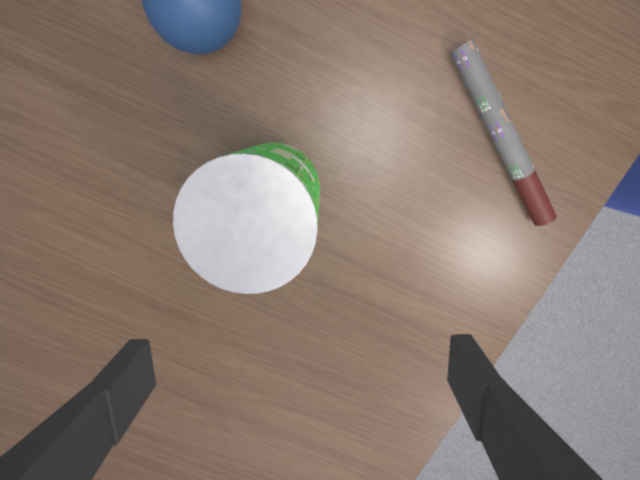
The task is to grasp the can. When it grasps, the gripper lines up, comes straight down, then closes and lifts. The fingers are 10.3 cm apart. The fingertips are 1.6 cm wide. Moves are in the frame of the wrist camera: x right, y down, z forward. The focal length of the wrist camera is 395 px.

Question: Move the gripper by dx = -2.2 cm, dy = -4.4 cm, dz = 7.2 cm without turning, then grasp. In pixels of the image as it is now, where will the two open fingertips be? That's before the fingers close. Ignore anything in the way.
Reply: (168, 238) and (361, 234)

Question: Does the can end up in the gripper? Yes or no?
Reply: Yes

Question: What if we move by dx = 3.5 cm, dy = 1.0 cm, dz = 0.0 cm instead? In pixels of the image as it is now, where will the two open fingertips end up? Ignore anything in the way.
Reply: (252, 392) and (548, 388)

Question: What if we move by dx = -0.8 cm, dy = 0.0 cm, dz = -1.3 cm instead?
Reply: (112, 376) and (437, 372)

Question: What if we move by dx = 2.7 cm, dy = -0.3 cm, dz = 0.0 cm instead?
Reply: (230, 354) and (525, 349)

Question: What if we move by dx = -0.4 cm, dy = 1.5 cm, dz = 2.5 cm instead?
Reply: (168, 379) and (417, 375)

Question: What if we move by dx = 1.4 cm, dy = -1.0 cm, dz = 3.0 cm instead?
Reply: (215, 316) and (457, 312)

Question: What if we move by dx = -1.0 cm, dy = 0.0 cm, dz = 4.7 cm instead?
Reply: (175, 331) and (394, 328)
